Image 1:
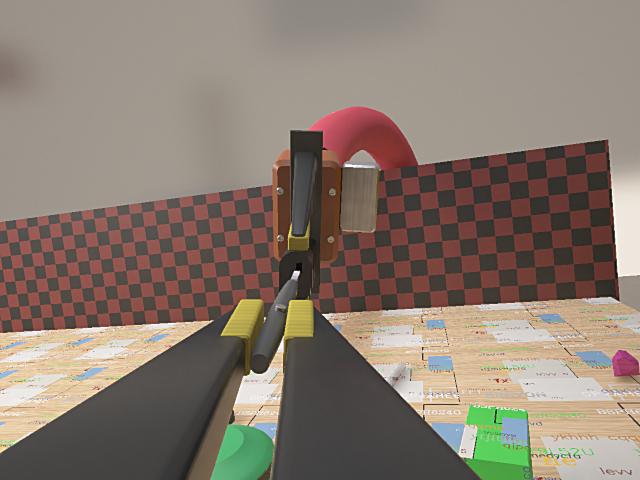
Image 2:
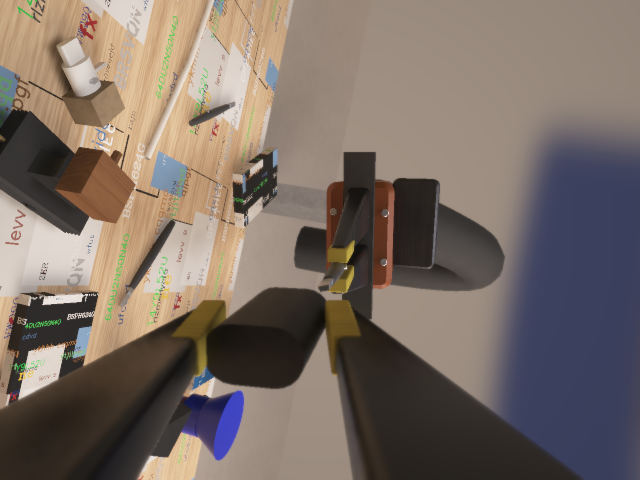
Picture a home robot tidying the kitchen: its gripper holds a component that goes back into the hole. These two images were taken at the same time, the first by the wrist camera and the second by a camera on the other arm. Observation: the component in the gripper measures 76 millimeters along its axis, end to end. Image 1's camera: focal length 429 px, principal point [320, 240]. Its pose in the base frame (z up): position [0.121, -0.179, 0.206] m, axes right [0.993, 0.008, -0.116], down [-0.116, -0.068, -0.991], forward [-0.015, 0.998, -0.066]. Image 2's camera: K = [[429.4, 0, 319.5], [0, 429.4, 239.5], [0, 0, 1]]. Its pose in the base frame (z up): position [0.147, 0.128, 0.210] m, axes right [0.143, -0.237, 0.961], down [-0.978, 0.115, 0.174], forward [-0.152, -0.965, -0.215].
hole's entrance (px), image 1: [298, 267]
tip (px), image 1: [296, 275]
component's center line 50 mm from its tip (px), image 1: [276, 321]
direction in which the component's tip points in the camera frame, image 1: [0.05, -0.17, 0.98]
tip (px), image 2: [323, 288]
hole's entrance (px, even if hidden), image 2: [306, 306]
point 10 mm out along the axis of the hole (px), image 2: [312, 297]
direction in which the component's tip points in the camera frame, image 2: [-0.14, 0.08, -0.99]
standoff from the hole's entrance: 23.1 mm
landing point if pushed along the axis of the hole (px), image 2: [310, 306]
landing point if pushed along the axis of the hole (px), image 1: [298, 264]
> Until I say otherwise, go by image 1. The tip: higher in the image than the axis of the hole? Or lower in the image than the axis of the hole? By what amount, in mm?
higher, 1.3 mm
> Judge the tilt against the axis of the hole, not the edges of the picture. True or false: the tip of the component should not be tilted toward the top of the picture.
True
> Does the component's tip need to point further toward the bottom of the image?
Yes
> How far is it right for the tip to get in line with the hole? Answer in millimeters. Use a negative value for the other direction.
0.0
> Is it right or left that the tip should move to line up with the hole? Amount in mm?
0.0 mm
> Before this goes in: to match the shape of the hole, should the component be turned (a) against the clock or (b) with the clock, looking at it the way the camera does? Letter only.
a
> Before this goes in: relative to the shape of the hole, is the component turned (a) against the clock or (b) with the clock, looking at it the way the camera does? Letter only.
b
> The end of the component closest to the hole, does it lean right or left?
It leans right.
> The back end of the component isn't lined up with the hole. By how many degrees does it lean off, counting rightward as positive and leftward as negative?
-3°
